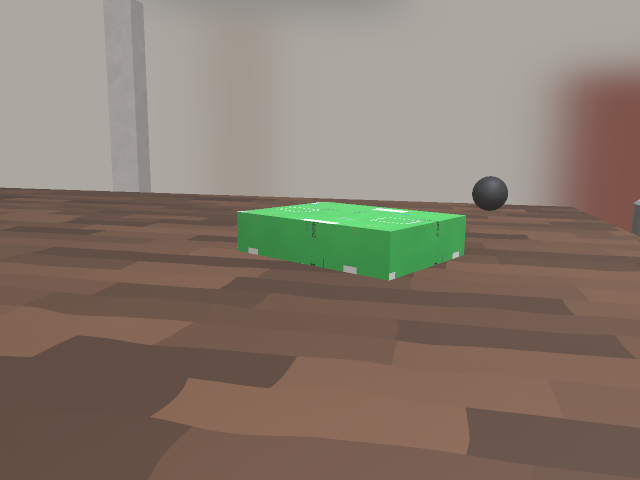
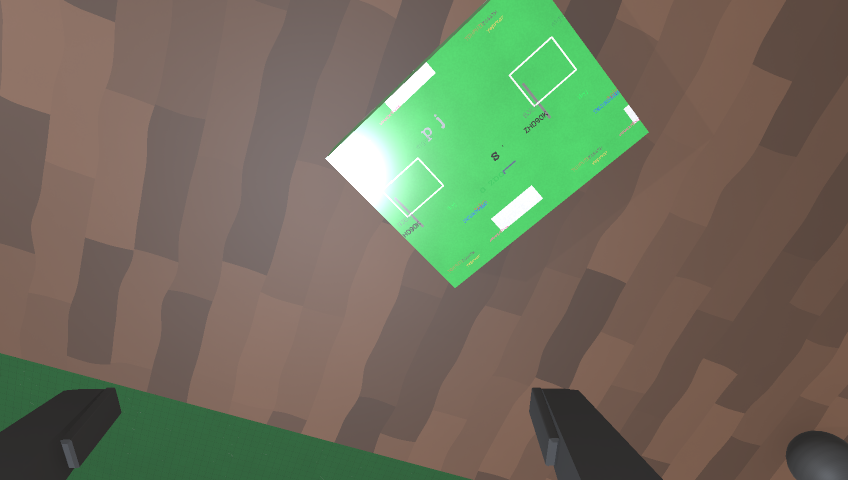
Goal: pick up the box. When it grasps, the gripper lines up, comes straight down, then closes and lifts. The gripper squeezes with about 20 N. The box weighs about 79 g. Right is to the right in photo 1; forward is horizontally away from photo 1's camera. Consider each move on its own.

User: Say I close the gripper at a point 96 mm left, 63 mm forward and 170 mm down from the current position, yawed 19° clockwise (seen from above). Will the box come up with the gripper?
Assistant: No.

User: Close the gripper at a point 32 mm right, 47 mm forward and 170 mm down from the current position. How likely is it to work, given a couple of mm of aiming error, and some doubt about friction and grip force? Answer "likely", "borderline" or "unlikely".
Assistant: unlikely

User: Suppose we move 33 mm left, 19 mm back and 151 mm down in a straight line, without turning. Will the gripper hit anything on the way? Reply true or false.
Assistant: false
